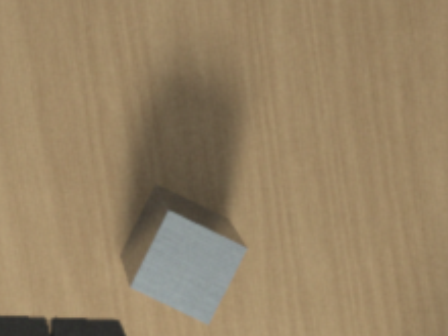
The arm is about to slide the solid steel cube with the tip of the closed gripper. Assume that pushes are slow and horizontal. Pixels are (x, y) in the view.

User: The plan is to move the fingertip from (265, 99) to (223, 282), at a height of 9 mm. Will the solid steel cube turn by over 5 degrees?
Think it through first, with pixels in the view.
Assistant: In the view, it goes mostly down.
The center of mass is at (181, 251).
The push's line passes right of the center of mass.
Pushing down, right of the center of mass, turns it clockwise.
Answer: Yes.
